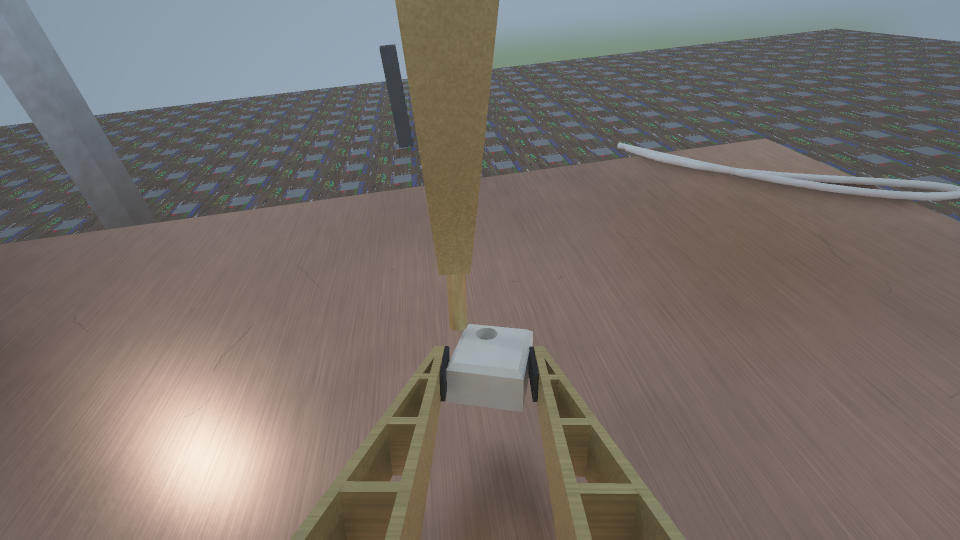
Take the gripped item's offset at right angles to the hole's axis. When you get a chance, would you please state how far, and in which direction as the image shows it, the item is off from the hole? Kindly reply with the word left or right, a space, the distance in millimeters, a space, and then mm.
left 11 mm
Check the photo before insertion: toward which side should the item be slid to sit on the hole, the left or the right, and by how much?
The right, 11 mm
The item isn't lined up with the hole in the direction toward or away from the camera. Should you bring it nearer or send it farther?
Nearer
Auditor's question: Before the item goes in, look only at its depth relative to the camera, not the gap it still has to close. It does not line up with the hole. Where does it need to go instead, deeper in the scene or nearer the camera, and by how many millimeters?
Nearer the camera, 2 mm
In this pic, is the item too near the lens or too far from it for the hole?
Too far
